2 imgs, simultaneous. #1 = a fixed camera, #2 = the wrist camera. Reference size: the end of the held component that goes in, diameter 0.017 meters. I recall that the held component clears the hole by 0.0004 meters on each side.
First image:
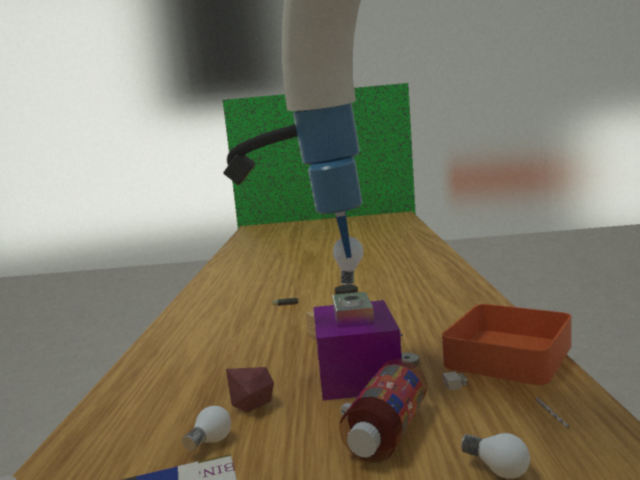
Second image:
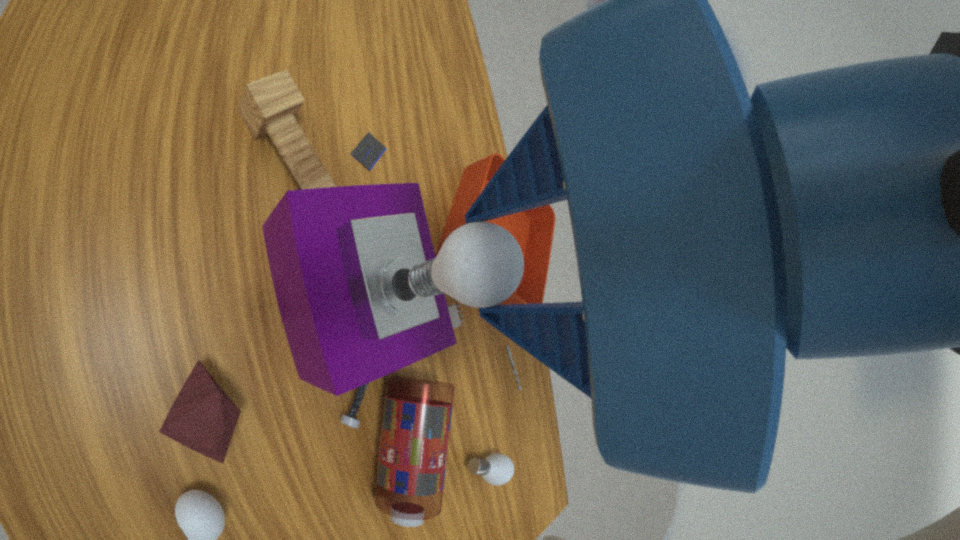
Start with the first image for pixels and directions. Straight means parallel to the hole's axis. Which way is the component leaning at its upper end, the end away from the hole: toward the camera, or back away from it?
Back away from it
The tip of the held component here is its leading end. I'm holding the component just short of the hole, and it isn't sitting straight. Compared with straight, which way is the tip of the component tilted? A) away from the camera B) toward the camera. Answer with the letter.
B
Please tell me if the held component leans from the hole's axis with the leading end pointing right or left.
left
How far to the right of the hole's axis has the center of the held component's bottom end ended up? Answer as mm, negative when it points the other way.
-4
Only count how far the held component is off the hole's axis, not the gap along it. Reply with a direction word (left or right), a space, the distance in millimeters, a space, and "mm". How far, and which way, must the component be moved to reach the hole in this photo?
right 4 mm
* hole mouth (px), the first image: [351, 298]
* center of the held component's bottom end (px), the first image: [347, 283]
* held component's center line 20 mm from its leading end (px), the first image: [347, 266]
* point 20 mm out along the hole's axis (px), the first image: [350, 281]
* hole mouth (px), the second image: [405, 284]
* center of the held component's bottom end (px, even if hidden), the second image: [420, 281]
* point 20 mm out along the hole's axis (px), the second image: [428, 280]
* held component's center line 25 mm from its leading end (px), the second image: [457, 270]
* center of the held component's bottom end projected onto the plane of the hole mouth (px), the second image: [400, 285]
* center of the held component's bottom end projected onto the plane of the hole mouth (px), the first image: [348, 298]
